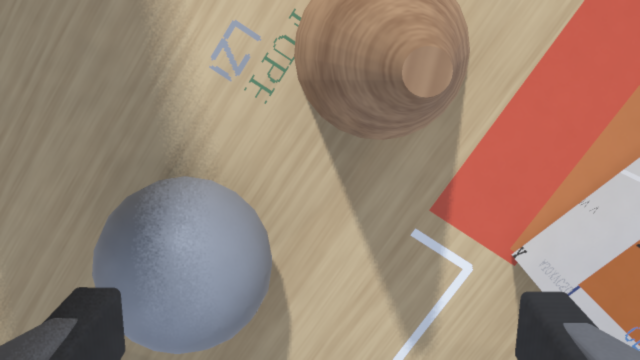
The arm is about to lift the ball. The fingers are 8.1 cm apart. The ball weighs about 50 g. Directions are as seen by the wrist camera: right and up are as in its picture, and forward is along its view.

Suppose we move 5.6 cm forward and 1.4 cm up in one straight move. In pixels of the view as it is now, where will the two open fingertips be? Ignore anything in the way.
(186, 228) and (455, 231)

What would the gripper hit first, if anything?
The ball

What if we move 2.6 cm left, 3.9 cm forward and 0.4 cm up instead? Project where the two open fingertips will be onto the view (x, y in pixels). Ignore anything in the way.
(77, 271) and (374, 274)

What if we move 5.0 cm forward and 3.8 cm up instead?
(181, 149) and (458, 152)

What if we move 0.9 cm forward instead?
(138, 310) and (502, 314)
